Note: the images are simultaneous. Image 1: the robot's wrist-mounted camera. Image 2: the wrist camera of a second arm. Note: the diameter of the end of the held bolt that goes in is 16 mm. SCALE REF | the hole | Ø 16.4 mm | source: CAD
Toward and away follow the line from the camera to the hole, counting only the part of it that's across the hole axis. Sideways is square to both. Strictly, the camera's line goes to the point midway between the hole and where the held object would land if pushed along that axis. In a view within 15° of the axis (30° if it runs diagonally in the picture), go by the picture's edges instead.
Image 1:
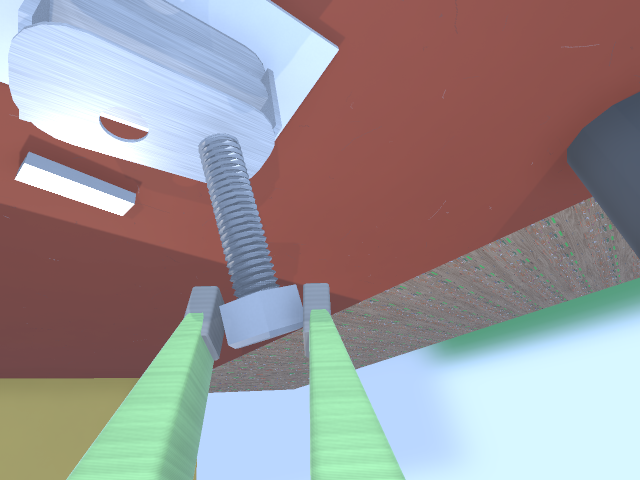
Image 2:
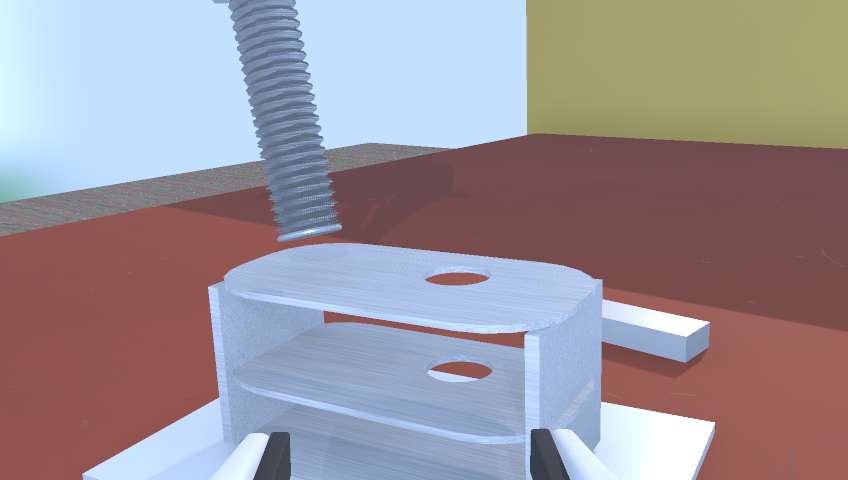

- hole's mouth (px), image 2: [457, 275]

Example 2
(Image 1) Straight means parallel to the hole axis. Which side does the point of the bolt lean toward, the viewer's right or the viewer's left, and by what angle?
The viewer's left, 14°

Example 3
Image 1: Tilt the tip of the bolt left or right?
Right
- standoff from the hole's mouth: 11 mm
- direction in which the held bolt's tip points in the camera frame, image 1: [-0.30, -0.92, 0.25]
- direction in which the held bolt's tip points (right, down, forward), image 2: [0.21, 0.98, -0.02]
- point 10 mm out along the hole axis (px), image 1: [121, 143]

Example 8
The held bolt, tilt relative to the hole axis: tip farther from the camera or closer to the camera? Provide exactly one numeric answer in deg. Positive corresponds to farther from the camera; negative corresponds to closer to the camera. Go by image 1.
-11

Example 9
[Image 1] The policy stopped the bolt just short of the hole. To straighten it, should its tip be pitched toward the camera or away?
Its tip should be pitched away from the camera.
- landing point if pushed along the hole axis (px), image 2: [313, 279]
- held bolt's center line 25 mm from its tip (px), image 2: [288, 132]
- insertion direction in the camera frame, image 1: [-0.17, -0.84, 0.51]
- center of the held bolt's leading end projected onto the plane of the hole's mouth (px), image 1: [218, 126]
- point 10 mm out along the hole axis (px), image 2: [455, 234]
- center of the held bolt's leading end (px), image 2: [310, 235]
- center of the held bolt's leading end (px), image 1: [218, 145]
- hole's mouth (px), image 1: [124, 125]

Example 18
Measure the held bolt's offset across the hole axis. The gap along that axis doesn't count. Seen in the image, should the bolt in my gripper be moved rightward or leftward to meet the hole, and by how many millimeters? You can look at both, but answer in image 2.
Rightward, 34 mm

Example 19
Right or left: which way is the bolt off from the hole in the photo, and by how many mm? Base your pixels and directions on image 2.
Left, 34 mm
